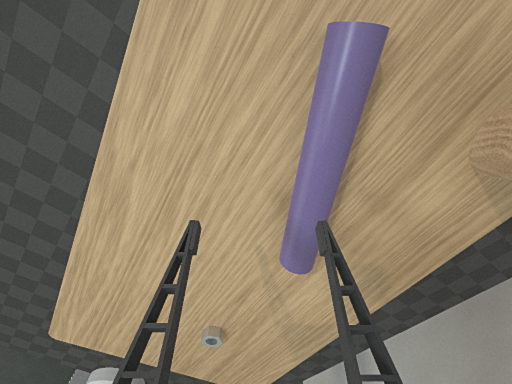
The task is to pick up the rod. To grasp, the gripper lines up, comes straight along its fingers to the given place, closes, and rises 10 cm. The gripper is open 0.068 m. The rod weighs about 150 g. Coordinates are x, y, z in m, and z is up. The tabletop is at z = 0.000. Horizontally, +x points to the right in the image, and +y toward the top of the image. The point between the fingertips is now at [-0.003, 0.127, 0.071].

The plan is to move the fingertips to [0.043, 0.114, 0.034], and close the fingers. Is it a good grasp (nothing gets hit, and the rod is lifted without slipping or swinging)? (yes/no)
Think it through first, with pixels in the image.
Open fingertips: [275, 207] and [366, 208]
Their height above the table: 0.034 m
Way in: clear.
The fingers overlap it by 0.001 m from their tips.
They meet a corner or a slope.
That's too steep for friction to hold.
Answer: no

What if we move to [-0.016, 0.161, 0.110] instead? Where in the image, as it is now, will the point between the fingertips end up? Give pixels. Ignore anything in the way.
[224, 216]

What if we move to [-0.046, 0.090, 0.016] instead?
[209, 219]

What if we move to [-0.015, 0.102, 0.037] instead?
[242, 223]

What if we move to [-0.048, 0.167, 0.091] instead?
[154, 176]
